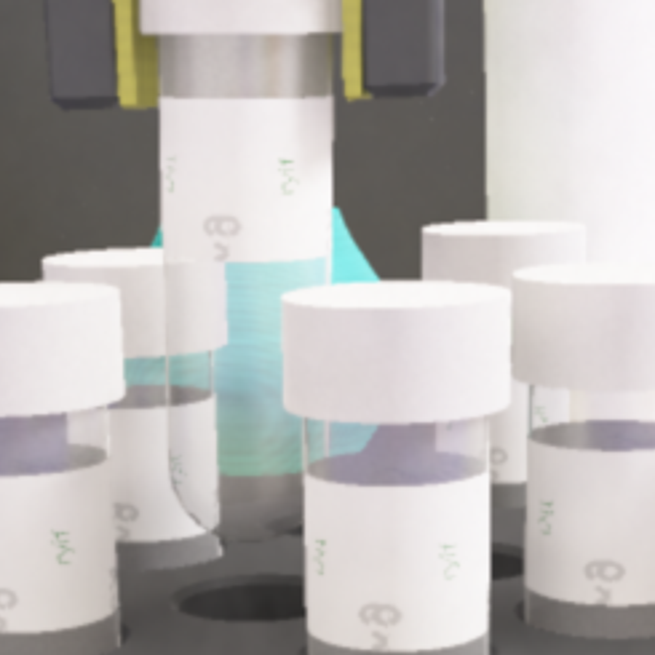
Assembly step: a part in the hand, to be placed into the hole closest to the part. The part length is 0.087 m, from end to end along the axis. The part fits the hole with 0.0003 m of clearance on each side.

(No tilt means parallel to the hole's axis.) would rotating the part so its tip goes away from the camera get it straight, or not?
no

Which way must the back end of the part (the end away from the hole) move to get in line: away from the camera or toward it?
Away from the camera

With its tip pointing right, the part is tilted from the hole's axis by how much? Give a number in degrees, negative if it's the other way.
-1

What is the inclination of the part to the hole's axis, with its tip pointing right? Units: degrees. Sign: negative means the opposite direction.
-1

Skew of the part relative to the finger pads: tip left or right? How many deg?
2° left

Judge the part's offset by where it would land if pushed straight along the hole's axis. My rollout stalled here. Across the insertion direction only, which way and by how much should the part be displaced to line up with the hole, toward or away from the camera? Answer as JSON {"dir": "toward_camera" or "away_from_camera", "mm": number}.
{"dir": "toward_camera", "mm": 3}
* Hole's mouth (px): (259,596)
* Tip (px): (249,539)
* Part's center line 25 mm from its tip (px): (247,375)
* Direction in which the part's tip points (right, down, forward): [0.00, 0.94, 0.33]
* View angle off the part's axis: 75°
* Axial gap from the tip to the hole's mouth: 8 mm
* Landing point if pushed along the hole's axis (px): (250,592)
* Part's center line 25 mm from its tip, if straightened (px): (243,375)
